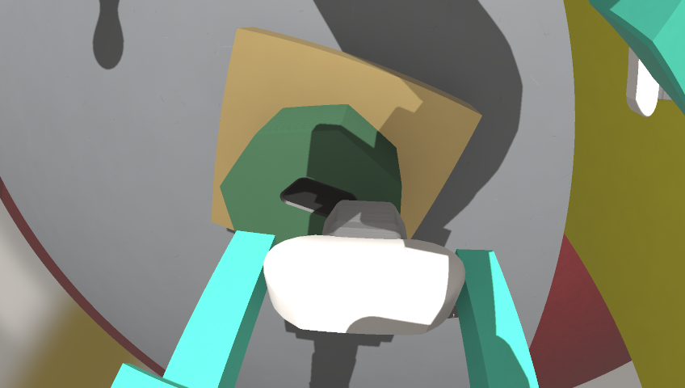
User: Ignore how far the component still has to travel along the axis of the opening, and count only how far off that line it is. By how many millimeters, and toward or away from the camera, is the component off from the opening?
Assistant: 4 mm toward the camera.
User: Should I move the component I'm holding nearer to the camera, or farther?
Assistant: I should move it farther.
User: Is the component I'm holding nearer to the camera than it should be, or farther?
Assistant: It's nearer than it should be.
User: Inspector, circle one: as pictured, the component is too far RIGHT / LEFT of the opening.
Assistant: Right
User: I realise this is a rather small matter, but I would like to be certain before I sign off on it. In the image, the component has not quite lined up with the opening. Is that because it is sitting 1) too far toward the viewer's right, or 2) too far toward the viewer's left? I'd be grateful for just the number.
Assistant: 1
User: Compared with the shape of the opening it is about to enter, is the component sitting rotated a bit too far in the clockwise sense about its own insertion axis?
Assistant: No
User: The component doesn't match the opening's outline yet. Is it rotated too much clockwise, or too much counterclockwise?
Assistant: It's rotated too much counterclockwise.
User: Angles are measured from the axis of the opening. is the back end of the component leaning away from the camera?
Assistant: no
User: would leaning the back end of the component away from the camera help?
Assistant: yes
